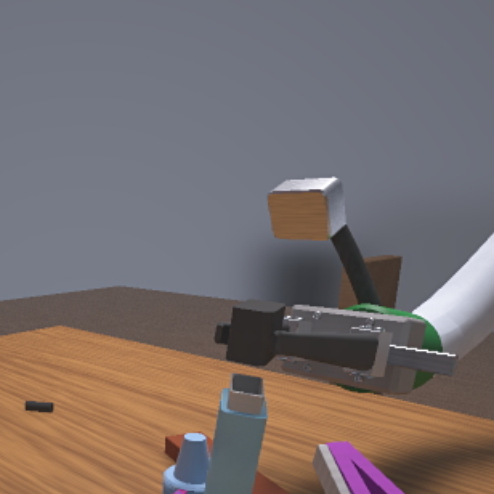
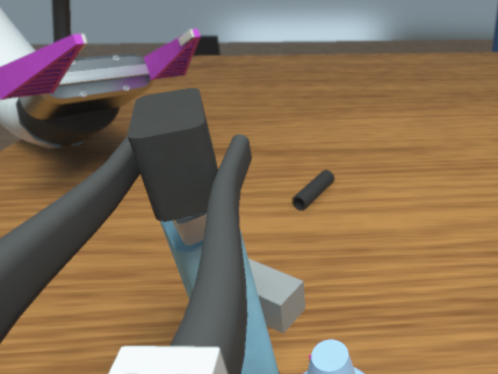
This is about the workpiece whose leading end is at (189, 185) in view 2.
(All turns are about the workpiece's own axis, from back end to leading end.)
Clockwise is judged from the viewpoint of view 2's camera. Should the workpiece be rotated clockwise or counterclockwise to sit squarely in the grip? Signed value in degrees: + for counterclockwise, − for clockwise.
-22.1
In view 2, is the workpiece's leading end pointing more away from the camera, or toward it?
away
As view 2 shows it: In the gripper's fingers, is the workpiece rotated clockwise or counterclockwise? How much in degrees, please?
counterclockwise, 22.1°
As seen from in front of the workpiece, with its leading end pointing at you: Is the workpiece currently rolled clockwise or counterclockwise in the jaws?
clockwise
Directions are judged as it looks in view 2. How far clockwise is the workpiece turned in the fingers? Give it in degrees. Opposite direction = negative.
-22.1
